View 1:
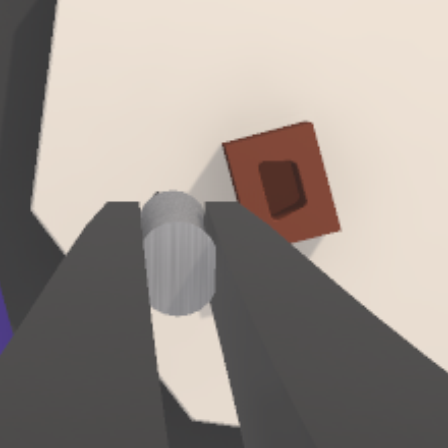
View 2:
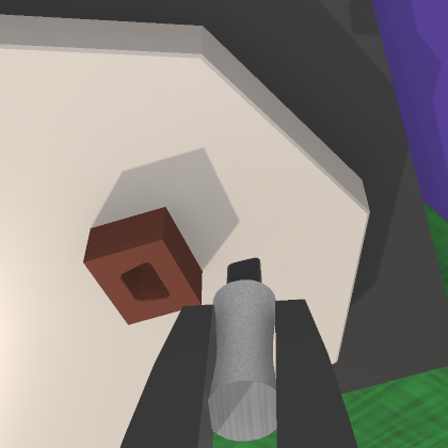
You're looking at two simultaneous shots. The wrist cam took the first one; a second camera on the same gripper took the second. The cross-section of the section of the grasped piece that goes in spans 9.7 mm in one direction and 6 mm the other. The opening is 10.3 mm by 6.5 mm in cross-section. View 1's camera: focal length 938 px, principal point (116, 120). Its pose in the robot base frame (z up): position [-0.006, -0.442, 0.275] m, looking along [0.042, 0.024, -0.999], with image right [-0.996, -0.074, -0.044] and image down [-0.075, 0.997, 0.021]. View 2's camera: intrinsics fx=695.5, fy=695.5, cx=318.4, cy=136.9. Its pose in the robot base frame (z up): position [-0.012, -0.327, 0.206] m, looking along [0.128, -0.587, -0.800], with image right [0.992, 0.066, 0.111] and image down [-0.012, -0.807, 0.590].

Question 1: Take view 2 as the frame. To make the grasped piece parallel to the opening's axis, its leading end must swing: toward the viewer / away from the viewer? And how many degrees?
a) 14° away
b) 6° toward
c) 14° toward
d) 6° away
b
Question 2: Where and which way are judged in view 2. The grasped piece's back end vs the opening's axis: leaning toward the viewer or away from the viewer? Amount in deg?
6° toward
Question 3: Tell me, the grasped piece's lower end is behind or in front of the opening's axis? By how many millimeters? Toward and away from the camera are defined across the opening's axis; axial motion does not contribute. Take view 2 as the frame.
7.6 mm in front
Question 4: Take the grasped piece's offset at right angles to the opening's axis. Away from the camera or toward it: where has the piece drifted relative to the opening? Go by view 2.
Toward it
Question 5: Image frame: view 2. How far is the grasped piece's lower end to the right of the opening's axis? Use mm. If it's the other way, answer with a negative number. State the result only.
18.4
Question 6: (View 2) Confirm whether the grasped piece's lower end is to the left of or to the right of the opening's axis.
right
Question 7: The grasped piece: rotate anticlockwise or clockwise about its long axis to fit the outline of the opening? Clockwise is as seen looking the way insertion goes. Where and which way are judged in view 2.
anticlockwise
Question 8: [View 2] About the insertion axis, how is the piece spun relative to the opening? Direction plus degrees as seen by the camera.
CW 15°
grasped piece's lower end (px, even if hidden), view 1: (170, 220)
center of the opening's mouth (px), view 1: (283, 188)
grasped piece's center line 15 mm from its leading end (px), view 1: (174, 243)
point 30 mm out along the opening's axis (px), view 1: (312, 208)
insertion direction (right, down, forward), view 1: [0.04, -0.02, 1.00]
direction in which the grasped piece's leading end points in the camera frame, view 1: [0.02, -0.13, 0.99]
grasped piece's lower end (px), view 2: (245, 277)
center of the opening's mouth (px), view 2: (144, 284)
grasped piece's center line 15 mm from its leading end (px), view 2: (245, 339)
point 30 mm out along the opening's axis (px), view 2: (127, 430)
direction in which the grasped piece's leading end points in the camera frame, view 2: [-0.09, -0.50, 0.86]
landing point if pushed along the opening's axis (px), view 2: (244, 257)
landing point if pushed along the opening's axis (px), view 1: (170, 216)
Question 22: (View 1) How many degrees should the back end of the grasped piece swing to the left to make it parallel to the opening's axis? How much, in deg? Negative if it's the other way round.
1
